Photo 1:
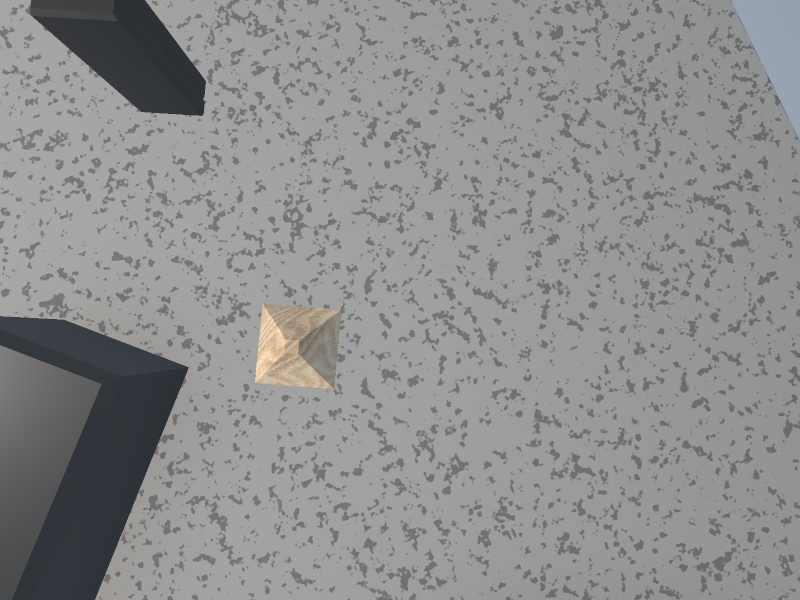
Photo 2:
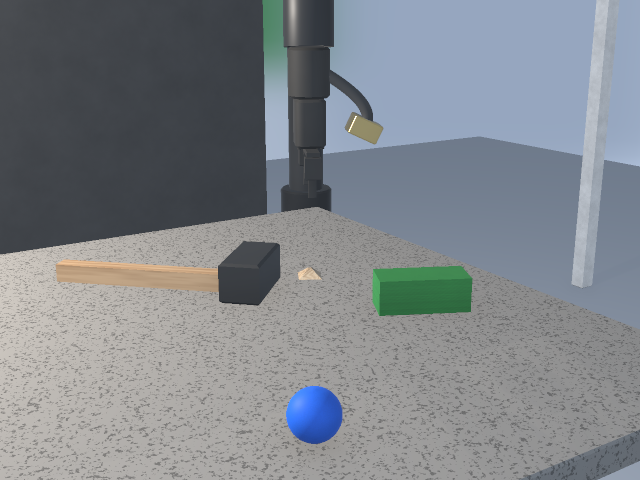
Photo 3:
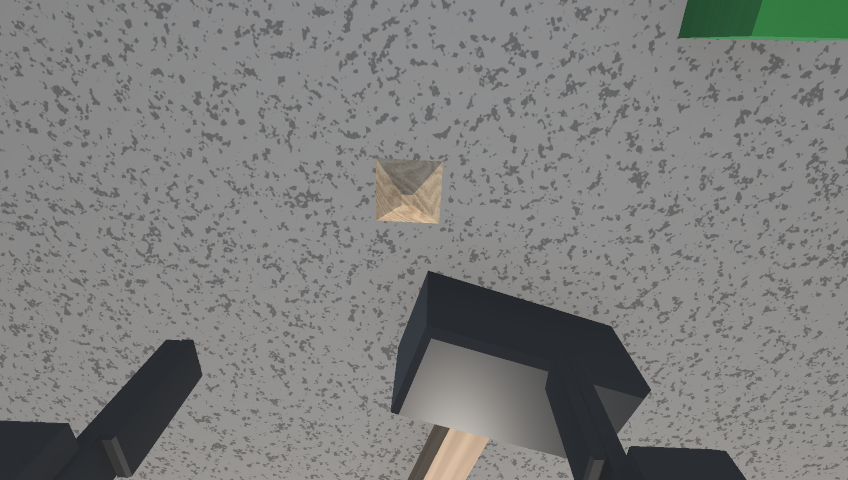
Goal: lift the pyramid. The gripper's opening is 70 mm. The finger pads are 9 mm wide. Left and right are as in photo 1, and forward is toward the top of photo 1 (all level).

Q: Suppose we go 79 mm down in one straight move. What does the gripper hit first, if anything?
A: Nothing
